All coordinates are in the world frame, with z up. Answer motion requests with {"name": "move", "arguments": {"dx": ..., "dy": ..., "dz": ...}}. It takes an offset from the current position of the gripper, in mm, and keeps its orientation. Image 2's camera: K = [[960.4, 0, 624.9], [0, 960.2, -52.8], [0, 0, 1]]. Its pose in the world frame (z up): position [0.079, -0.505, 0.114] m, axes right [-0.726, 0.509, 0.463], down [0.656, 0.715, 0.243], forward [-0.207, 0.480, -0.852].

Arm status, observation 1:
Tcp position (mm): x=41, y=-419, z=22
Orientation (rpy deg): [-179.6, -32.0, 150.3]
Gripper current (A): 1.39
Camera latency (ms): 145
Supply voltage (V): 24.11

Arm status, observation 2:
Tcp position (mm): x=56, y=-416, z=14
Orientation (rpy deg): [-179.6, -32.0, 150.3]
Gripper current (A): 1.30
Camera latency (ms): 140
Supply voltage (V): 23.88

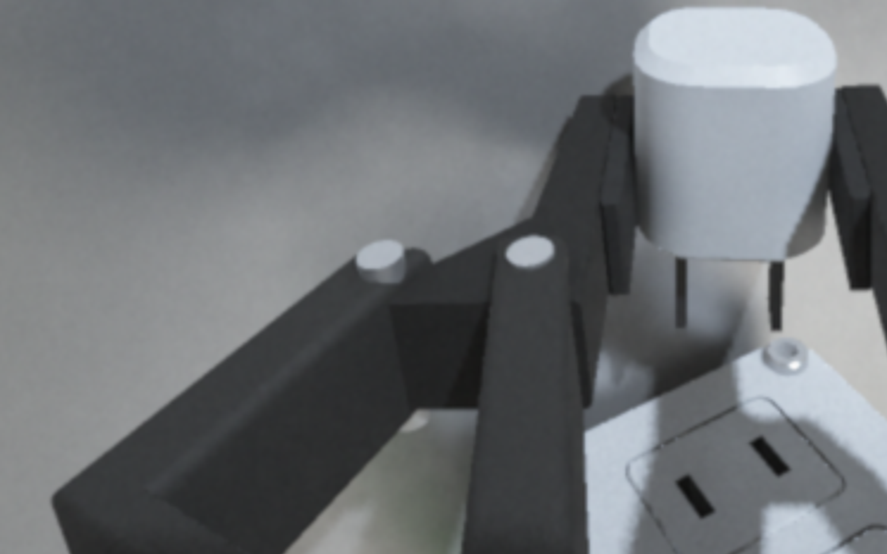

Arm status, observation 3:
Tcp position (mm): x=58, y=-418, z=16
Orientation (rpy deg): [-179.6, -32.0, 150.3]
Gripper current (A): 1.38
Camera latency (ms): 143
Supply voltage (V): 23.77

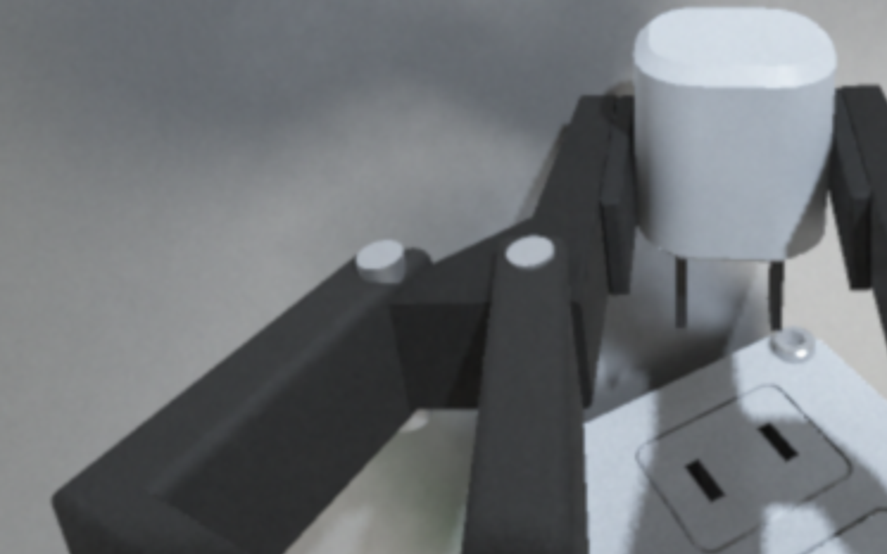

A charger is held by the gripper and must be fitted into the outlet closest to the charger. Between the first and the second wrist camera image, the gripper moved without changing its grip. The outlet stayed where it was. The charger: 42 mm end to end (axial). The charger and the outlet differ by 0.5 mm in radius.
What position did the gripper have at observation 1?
x=41, y=-419, z=22
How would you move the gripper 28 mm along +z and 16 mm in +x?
{"name": "move", "arguments": {"dx": 16, "dy": 0, "dz": 28}}
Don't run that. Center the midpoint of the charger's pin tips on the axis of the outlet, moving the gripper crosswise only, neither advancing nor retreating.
{"name": "move", "arguments": {"dx": 0, "dy": 0, "dz": 1}}
